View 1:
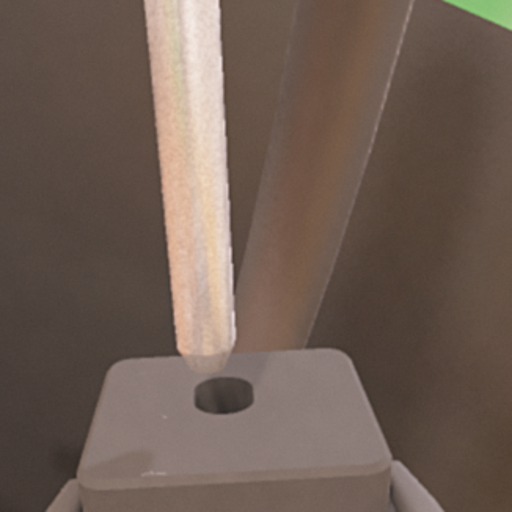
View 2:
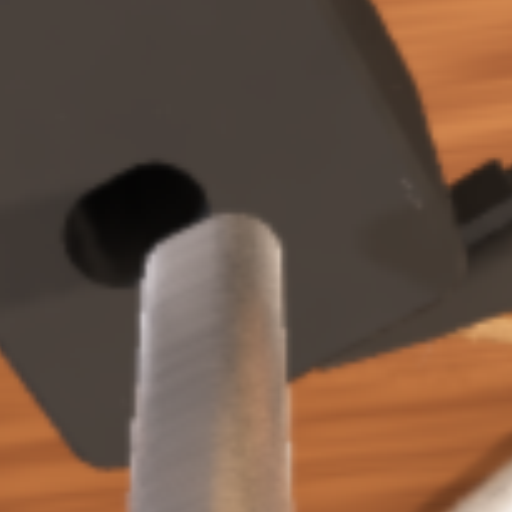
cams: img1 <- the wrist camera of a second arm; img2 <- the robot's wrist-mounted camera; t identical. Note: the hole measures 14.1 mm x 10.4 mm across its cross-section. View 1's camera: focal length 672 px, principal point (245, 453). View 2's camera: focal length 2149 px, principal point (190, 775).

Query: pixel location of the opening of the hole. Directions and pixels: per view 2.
(136, 226)
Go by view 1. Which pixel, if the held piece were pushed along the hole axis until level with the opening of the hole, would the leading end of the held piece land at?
(211, 414)
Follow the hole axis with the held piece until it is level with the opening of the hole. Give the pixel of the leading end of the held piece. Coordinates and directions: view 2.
(210, 208)
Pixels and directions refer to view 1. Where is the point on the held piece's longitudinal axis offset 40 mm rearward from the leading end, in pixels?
(187, 68)
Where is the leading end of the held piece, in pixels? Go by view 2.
(213, 248)
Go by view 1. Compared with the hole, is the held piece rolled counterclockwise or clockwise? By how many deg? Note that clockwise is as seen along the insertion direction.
Clockwise, 3°
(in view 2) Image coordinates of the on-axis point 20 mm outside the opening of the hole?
(136, 321)
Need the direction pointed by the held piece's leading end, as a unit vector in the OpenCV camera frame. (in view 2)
[0.01, -0.63, 0.78]
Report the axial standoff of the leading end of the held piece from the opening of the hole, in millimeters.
8.8 mm
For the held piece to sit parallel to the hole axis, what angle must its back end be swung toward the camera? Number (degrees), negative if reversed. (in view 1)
2
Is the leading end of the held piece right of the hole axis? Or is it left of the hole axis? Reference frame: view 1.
Left
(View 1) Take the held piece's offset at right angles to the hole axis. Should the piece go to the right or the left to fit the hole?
It should go to the right.
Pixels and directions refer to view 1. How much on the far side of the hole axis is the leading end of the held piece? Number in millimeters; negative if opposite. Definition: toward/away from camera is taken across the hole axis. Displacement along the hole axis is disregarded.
-6.6
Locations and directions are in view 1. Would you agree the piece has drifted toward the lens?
Yes
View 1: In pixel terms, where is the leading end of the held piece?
(208, 364)
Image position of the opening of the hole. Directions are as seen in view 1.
(223, 394)
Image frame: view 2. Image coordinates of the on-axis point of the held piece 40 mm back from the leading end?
(210, 481)
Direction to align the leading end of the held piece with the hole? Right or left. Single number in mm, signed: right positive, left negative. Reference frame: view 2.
-6.8
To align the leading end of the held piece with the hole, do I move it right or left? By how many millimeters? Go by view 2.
Left, 6.8 mm
